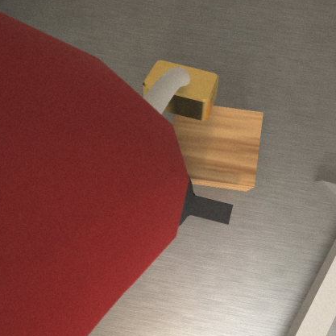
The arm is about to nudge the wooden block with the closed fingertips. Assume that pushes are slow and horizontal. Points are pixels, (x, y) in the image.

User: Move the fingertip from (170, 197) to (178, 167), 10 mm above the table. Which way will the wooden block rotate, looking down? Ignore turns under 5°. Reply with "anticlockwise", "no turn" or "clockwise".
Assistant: clockwise
